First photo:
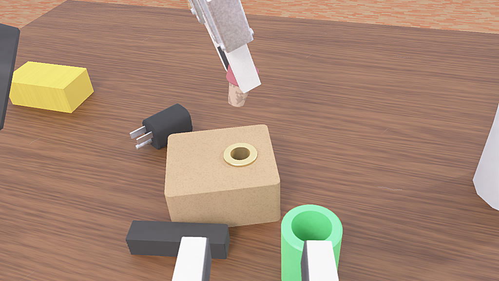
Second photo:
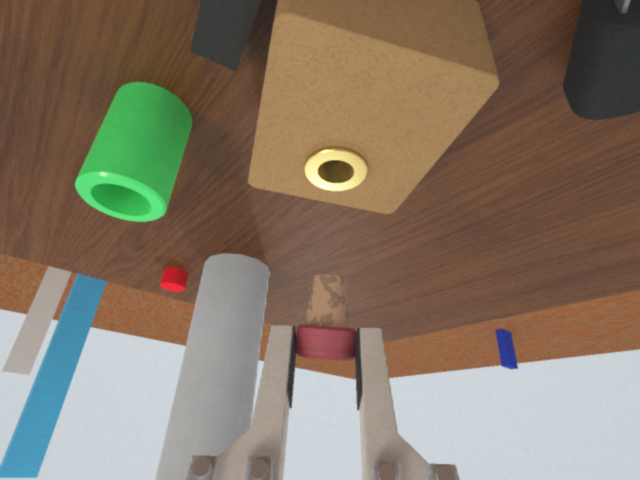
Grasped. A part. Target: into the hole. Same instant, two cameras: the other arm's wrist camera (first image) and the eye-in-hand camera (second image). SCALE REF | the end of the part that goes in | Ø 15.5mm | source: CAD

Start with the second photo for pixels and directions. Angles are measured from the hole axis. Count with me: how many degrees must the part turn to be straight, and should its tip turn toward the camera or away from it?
16.0 degrees, away from the camera.
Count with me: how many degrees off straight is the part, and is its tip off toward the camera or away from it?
16.0 degrees, toward the camera.
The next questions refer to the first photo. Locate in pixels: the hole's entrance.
(240, 153)
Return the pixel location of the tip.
(235, 102)
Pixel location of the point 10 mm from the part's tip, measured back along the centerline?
(238, 90)
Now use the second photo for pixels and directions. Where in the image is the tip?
(330, 277)
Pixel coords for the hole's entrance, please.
(335, 172)
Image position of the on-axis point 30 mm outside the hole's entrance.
(333, 231)
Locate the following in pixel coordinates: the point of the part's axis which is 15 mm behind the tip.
(327, 317)
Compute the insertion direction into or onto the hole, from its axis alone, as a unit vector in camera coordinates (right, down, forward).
[0.06, -0.87, 0.48]
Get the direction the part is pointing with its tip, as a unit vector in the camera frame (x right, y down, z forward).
[0.07, -0.97, 0.22]
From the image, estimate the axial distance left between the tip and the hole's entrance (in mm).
49.8
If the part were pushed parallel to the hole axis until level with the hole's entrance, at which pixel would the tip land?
(335, 172)
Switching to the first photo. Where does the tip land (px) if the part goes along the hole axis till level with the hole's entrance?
(240, 153)
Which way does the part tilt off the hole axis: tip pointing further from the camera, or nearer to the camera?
nearer
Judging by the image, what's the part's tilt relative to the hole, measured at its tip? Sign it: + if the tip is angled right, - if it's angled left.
-15.7°
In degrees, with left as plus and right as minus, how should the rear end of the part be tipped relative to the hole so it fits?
+15.7°
